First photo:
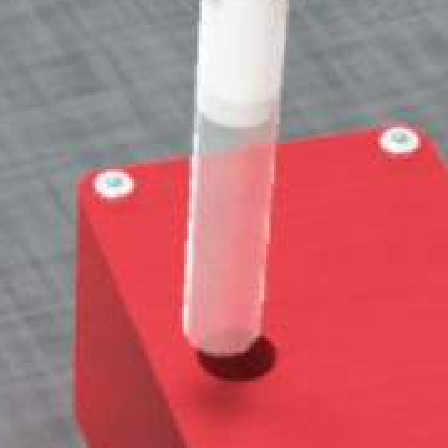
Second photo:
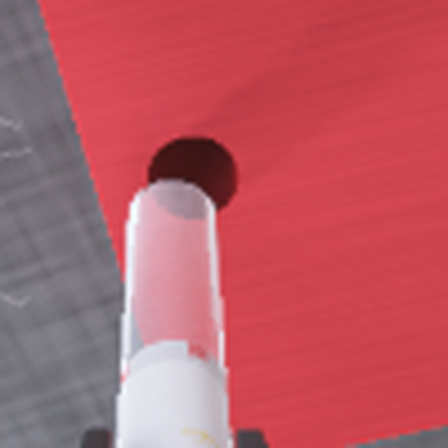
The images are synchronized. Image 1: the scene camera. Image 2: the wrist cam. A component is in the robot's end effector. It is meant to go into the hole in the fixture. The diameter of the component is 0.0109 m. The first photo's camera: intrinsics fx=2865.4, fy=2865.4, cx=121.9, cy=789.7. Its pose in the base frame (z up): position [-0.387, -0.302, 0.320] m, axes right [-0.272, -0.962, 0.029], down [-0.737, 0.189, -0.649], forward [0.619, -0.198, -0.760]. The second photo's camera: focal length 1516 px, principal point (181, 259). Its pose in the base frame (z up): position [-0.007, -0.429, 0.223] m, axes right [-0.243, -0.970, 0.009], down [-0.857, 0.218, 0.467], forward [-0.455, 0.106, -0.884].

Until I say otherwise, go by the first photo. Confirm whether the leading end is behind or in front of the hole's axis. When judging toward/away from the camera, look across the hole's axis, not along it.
in front
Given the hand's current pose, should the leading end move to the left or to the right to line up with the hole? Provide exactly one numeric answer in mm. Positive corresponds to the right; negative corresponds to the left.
+2.4
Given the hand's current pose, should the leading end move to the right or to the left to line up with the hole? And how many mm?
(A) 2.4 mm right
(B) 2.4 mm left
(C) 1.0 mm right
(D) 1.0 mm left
A
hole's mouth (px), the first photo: (236, 354)
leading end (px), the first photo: (221, 332)
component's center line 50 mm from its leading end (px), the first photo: (242, 35)
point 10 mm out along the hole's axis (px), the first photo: (240, 301)
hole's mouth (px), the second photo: (193, 178)
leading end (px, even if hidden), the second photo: (172, 216)
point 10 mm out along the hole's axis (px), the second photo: (194, 212)
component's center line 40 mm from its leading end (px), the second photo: (173, 388)
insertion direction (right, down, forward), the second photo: [-0.01, -0.47, 0.88]
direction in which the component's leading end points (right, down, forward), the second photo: [-0.01, -0.47, 0.88]
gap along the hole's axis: 6.2 mm
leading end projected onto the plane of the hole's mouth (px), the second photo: (172, 194)
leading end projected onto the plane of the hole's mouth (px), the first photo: (218, 365)
